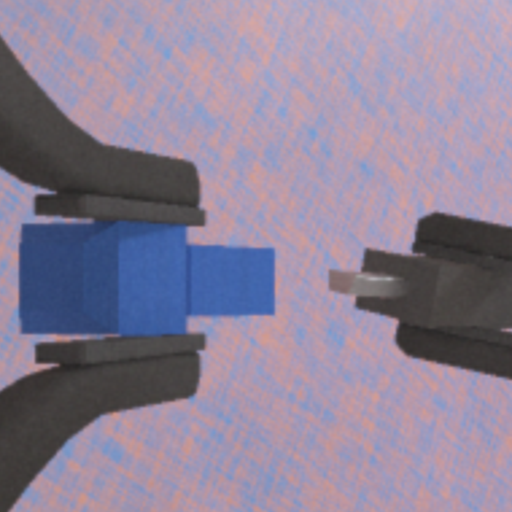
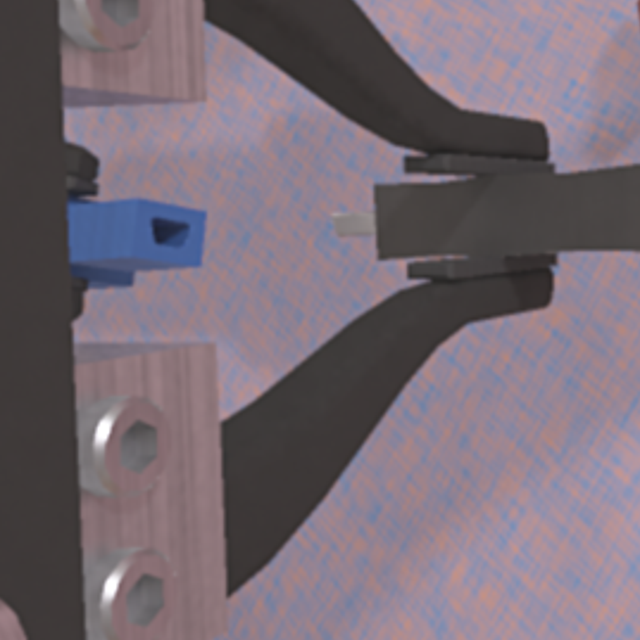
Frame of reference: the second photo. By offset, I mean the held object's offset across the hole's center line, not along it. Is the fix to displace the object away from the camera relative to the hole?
No

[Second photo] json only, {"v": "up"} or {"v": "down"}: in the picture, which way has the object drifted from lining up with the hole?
{"v": "down"}

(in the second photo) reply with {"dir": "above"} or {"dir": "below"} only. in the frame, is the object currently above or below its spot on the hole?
{"dir": "below"}

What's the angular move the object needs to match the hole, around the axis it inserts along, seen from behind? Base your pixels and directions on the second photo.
11.1 degrees clockwise

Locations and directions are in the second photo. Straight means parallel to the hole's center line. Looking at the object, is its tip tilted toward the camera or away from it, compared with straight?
away
